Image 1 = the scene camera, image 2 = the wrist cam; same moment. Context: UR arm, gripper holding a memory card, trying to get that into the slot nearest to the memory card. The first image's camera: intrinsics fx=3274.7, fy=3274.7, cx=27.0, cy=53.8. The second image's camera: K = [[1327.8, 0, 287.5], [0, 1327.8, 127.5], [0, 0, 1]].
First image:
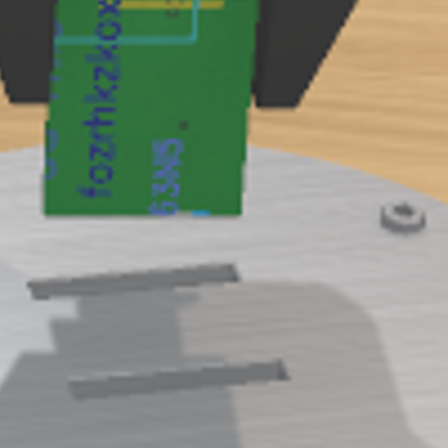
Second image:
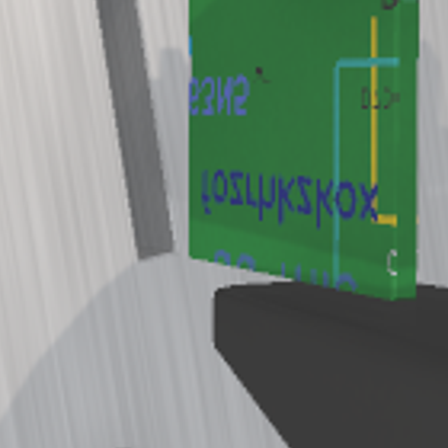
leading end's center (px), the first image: (141, 212)
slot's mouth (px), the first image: (134, 280)
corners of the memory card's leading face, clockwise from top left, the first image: (42, 207), (239, 208), (241, 217), (43, 217)
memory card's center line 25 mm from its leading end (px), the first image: (152, 32)
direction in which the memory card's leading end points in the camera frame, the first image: [-0.03, 0.87, 0.49]
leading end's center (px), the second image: (198, 124)
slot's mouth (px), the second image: (137, 125)
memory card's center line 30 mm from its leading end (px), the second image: (390, 128)
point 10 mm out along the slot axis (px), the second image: (184, 125)
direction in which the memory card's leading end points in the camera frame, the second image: [-0.52, -0.01, 0.86]
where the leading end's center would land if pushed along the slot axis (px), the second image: (147, 124)
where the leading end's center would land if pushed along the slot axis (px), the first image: (136, 285)
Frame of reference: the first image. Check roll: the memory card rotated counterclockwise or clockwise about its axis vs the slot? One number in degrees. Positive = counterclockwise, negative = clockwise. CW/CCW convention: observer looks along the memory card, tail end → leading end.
-9.9
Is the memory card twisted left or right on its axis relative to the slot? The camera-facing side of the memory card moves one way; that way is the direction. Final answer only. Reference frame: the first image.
left
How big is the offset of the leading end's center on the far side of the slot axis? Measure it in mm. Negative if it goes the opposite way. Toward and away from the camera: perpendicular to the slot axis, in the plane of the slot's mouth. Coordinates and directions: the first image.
-1.1
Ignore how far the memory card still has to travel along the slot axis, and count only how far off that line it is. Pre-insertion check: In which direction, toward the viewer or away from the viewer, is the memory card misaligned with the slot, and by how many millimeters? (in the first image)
Toward the viewer, 1.1 mm
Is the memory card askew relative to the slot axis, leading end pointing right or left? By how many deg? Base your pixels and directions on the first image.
right, 0.7°
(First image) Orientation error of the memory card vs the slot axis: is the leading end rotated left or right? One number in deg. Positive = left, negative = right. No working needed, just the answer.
-0.7
